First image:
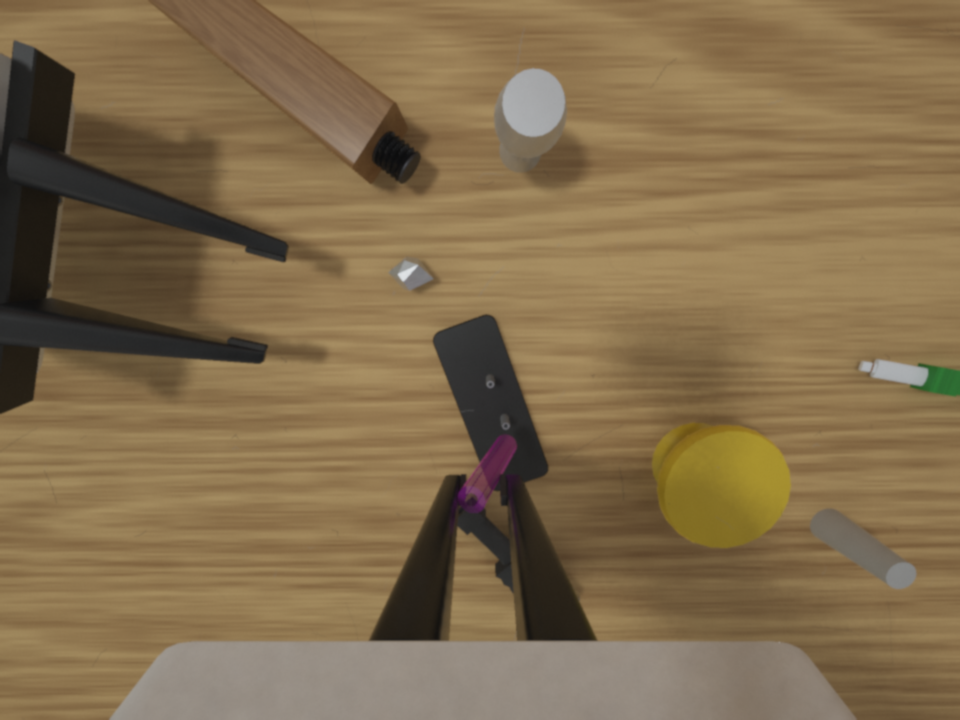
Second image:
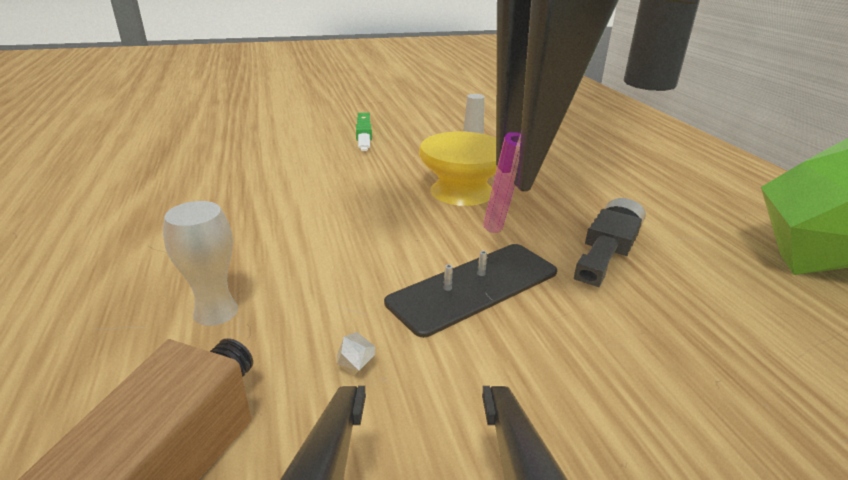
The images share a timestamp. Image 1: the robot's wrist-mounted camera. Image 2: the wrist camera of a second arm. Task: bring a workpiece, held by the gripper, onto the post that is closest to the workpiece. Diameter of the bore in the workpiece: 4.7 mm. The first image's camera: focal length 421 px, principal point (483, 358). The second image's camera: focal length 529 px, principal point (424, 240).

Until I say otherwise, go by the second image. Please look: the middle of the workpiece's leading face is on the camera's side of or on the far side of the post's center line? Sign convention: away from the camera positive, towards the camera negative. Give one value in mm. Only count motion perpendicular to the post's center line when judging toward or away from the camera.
0.9

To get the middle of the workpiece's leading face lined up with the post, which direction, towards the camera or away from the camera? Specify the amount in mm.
0.9 mm towards

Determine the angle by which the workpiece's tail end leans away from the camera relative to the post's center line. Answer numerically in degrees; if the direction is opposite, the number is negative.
-15

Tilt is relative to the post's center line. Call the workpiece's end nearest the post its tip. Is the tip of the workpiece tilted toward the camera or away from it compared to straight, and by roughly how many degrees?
Away from the camera, 15°
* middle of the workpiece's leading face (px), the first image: (506, 444)
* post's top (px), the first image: (505, 426)
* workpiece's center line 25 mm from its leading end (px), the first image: (492, 467)
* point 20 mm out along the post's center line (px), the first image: (508, 441)
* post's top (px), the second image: (483, 252)
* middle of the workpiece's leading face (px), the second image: (493, 226)
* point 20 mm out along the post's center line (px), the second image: (486, 217)
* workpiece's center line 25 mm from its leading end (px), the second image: (503, 187)
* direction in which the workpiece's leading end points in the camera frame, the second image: [-0.09, 0.68, 0.73]
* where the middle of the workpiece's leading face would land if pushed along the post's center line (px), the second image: (490, 252)
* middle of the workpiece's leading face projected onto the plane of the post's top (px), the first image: (504, 433)

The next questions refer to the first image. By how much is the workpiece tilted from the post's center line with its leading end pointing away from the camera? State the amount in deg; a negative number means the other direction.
3

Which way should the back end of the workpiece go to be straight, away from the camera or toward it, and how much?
Away from the camera, 3 degrees.
